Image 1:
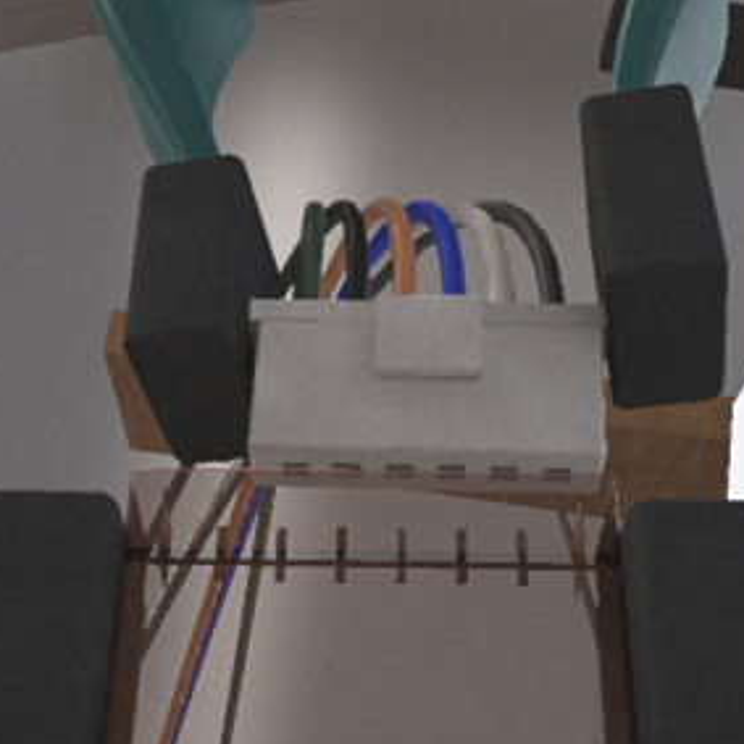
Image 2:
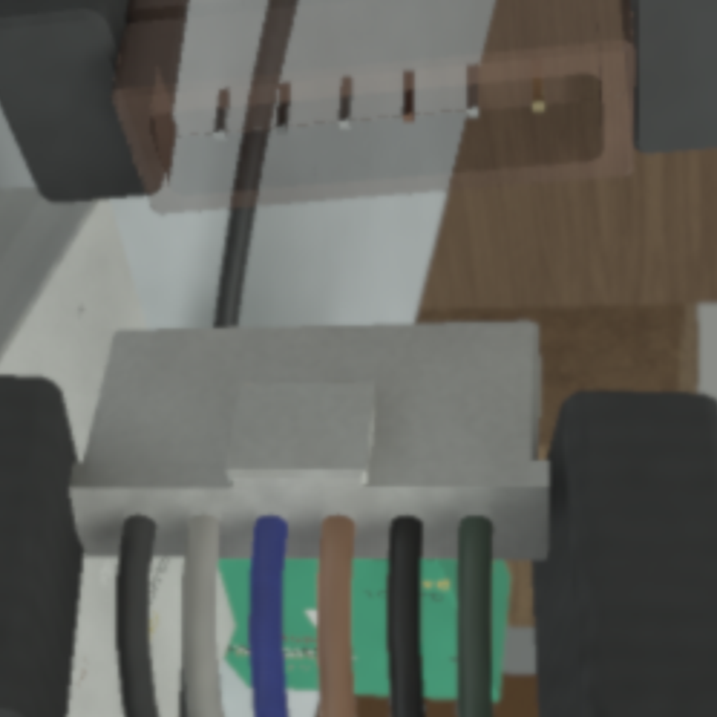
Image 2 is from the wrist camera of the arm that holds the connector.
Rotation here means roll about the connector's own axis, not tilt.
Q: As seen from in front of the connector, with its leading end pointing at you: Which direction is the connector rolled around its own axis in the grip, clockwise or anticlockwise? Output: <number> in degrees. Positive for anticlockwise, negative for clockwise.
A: -8.3
